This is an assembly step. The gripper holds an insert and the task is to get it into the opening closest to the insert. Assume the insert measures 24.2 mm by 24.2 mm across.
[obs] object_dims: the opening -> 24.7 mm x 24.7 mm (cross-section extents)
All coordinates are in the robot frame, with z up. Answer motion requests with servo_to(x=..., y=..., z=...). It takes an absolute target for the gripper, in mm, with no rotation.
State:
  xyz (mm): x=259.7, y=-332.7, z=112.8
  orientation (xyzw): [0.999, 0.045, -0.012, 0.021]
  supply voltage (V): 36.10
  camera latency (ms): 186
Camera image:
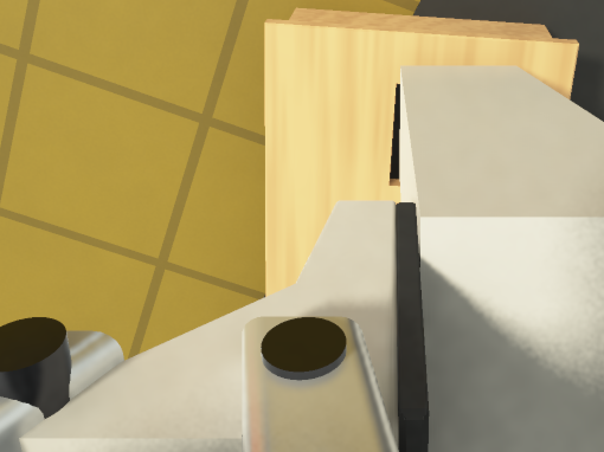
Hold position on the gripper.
servo_to(x=259.7, y=-332.7, z=112.8)
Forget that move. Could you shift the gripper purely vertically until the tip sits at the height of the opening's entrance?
servo_to(x=259.7, y=-332.7, z=107.7)
